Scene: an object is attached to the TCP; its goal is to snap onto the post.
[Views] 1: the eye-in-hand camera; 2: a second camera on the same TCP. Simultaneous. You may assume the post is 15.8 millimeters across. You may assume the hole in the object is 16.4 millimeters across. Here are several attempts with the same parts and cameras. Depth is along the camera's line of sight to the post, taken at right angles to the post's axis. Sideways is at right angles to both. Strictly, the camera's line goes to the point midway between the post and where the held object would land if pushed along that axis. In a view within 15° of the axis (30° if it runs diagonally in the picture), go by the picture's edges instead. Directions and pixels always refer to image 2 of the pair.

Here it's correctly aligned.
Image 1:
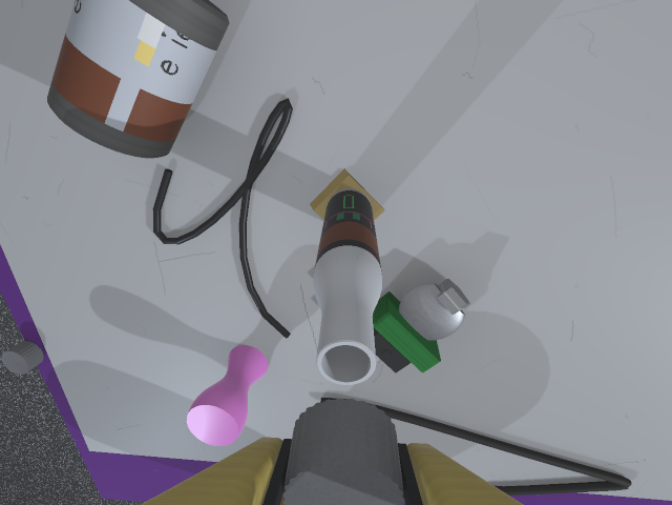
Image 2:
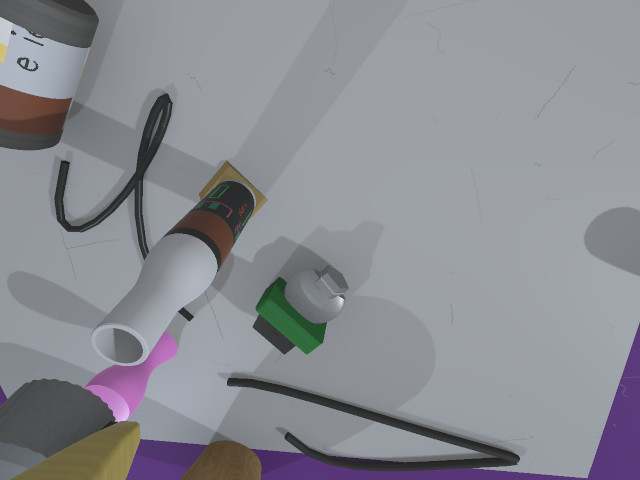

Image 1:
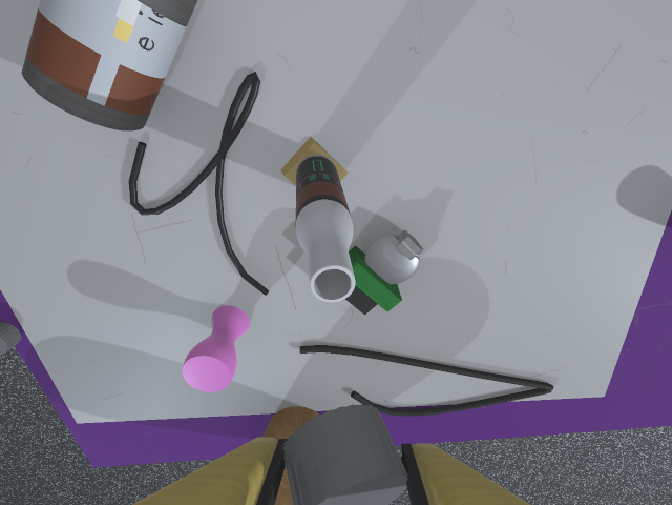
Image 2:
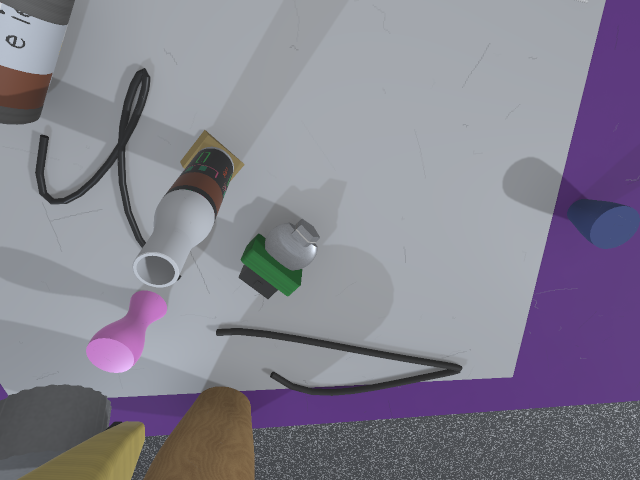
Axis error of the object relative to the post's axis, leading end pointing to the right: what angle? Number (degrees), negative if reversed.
-15

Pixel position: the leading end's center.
[54, 413]

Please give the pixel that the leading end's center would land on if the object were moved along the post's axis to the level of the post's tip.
[142, 269]

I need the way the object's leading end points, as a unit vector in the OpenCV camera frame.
[-0.32, -0.59, 0.74]

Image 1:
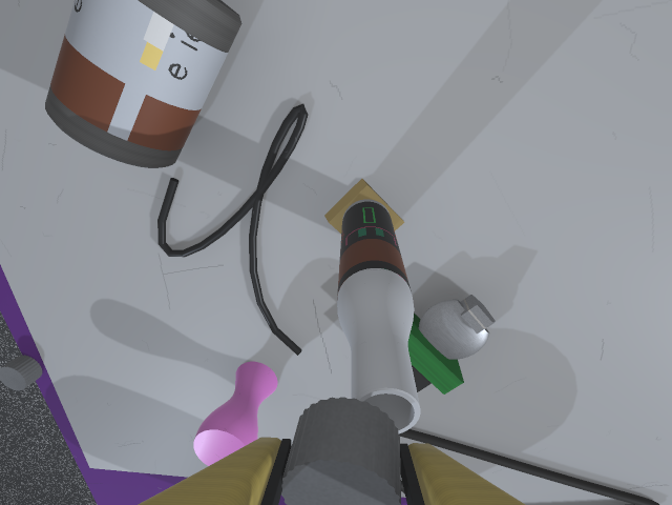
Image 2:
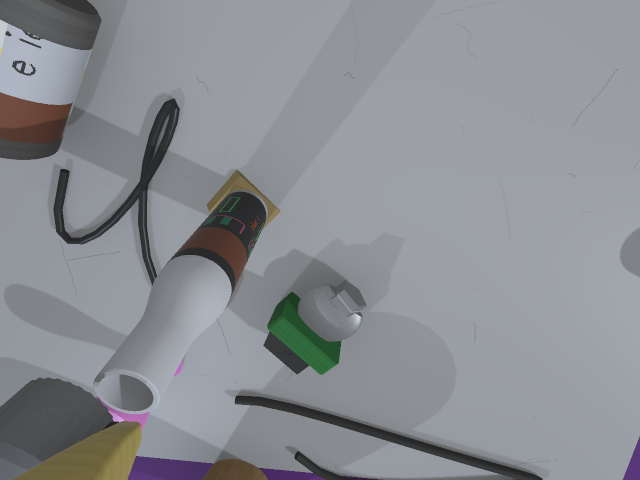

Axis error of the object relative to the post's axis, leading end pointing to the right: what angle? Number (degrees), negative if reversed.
+5

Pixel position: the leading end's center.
[69, 413]

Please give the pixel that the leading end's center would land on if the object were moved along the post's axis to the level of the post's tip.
[89, 387]

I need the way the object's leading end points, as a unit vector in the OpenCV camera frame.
[0.14, -0.43, 0.89]

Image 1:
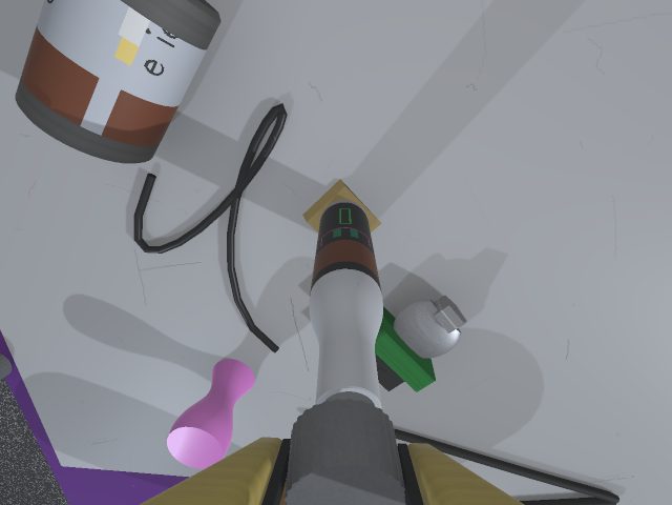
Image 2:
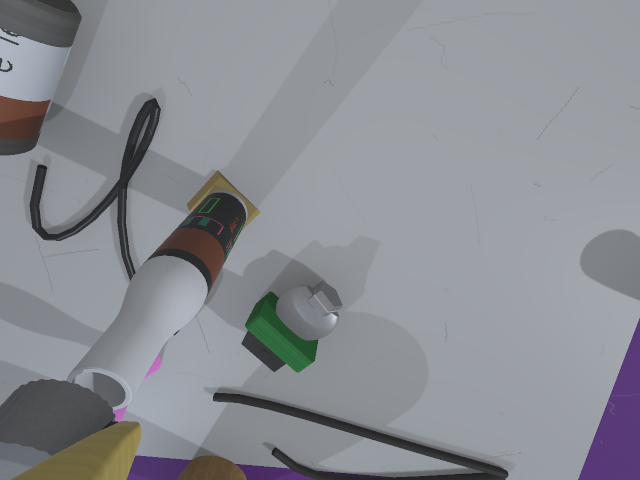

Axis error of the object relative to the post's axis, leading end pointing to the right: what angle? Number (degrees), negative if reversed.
-2

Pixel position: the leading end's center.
[64, 412]

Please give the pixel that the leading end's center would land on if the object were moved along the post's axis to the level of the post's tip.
[88, 381]

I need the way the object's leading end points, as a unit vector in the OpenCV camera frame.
[-0.03, -0.46, 0.89]
